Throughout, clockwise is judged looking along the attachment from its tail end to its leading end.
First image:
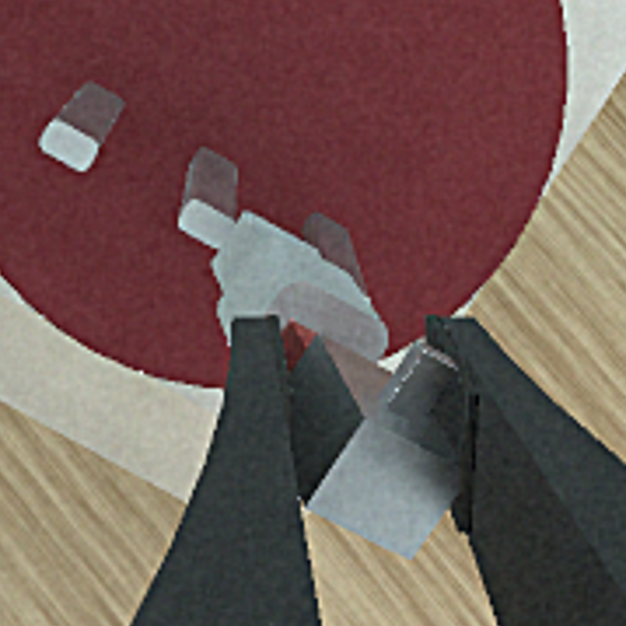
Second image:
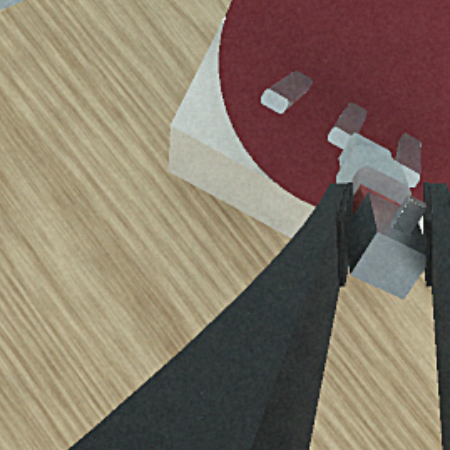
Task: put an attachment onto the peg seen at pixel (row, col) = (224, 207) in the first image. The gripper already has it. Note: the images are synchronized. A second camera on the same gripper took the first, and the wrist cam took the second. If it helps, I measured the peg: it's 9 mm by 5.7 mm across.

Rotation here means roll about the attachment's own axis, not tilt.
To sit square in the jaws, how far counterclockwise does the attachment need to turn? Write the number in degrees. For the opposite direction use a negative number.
32
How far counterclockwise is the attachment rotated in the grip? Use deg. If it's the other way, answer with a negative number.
-32
